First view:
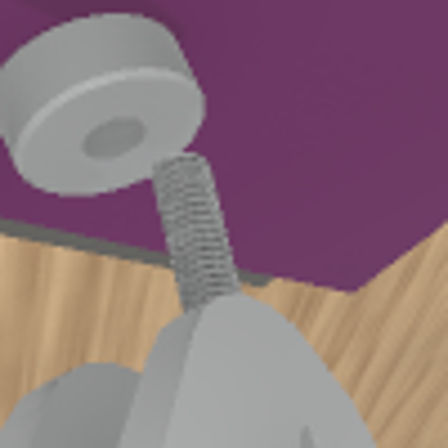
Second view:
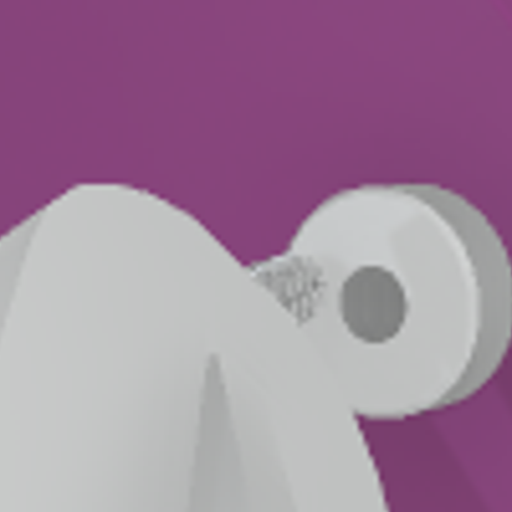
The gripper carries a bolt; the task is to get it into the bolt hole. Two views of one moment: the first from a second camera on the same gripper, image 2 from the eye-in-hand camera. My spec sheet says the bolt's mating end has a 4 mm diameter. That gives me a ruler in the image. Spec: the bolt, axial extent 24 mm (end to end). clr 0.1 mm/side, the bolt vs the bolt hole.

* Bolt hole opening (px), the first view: (114, 139)
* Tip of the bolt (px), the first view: (180, 169)
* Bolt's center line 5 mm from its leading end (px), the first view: (195, 232)
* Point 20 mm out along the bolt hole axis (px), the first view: (238, 400)
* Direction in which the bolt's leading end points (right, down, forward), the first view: [-0.28, -0.89, 0.35]
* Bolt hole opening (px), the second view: (372, 304)
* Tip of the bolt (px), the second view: (293, 288)
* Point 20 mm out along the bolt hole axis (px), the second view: (146, 346)
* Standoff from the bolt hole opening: 3 mm
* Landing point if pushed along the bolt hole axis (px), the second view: (323, 283)
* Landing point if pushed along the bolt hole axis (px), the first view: (162, 132)
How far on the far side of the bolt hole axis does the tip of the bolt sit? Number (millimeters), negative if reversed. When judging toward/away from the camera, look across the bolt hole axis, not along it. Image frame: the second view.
+3
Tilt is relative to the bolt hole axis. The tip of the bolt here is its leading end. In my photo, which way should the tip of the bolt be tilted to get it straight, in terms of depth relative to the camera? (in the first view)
Toward the camera
